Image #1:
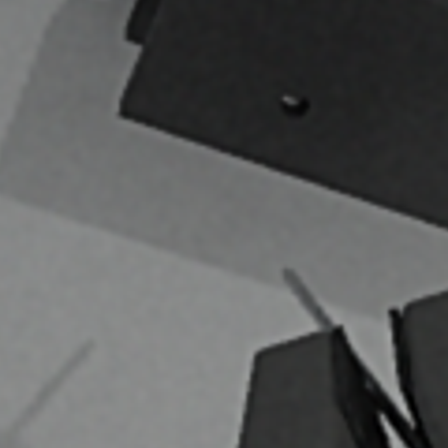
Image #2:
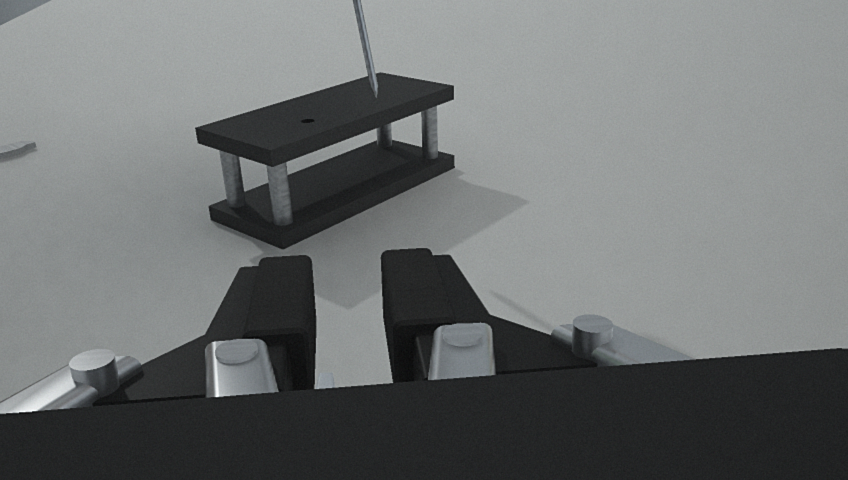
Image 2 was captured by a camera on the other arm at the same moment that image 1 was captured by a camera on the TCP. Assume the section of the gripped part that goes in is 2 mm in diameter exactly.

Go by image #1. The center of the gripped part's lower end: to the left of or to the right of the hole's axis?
Left
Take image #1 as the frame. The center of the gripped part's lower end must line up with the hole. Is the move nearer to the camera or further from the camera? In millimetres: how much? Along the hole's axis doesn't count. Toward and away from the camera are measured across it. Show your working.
Image #1: tip at (283, 268), hole at (295, 106)
Image #2: tip at (376, 97), hole at (307, 120)
Let g be the gap along the axis, d the offset away from image #1's camera, and s the offset to the right in image #1
s ≈ -3.0 mm
In image #1 it looks 21.7 mm out along the axis: 0.48 g + 0.88 d + 0.01 s = 21.7
In image #2 it looks 4.4 mm out along the axis: 0.96 g - 0.11 d + 0.27 s = 4.4
Solving: g = 7.8 mm, d = 20.5 mm
=> 20.5 mm nearer
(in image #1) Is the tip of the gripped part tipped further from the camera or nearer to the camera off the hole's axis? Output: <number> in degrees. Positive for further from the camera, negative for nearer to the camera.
13
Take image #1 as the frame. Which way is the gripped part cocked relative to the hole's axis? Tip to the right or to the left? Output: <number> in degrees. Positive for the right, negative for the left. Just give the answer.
-13
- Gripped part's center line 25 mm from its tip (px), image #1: (333, 334)
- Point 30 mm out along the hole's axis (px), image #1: (304, 227)
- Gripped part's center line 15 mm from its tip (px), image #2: (364, 37)
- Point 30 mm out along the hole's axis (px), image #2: (296, 4)
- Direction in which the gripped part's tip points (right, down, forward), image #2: [0.19, 0.97, 0.18]
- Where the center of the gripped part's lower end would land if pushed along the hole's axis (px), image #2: (378, 127)
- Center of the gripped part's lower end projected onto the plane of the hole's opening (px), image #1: (281, 237)
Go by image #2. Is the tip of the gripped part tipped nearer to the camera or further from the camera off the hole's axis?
Nearer
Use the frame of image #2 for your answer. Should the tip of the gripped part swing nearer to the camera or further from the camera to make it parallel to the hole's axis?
Further
